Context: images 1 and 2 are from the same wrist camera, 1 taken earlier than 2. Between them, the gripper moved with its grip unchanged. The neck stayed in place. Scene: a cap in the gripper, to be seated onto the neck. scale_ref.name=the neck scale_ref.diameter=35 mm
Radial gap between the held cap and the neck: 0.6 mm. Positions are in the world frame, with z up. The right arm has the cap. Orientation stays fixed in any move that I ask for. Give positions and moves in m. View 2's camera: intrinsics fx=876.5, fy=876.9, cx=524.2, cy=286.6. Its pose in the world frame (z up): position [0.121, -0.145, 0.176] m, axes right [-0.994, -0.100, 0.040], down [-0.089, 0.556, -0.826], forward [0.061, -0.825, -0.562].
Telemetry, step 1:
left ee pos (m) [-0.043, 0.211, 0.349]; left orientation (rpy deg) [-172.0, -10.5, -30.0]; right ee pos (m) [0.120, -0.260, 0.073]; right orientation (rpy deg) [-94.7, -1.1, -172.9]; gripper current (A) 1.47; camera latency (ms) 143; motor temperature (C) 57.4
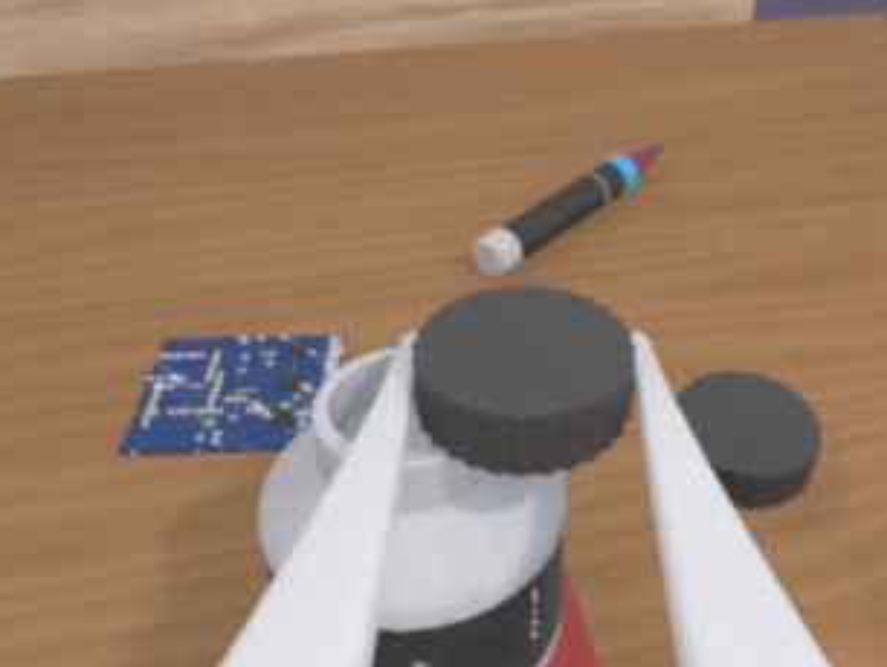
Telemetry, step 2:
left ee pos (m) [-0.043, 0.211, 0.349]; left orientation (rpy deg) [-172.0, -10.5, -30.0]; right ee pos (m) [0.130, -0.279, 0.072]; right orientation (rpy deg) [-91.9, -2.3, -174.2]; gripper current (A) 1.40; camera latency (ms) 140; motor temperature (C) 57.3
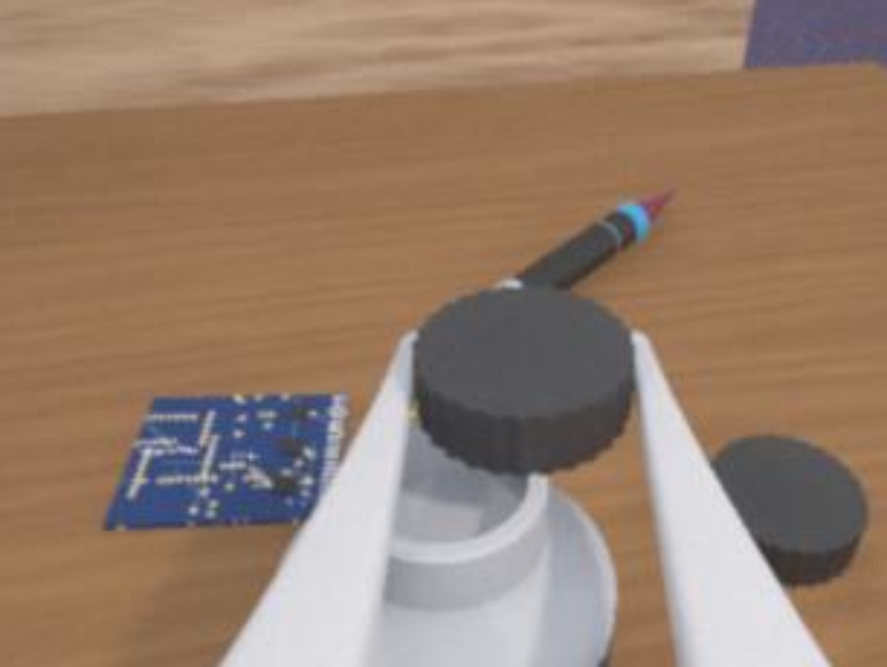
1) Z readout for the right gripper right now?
0.072
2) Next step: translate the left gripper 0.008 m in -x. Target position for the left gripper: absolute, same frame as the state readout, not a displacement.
[-0.051, 0.211, 0.349]
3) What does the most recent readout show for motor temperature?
57.3 C
